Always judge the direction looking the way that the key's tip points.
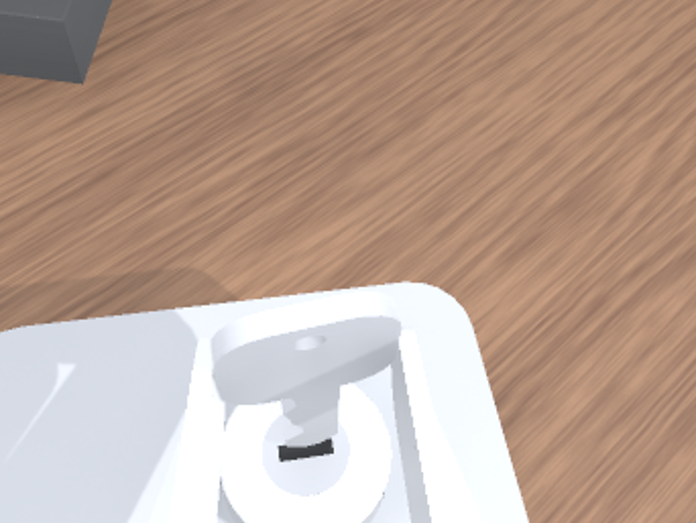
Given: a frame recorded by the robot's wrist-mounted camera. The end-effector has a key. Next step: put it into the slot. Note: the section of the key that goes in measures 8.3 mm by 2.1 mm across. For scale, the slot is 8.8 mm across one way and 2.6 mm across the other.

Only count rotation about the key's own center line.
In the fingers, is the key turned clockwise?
no
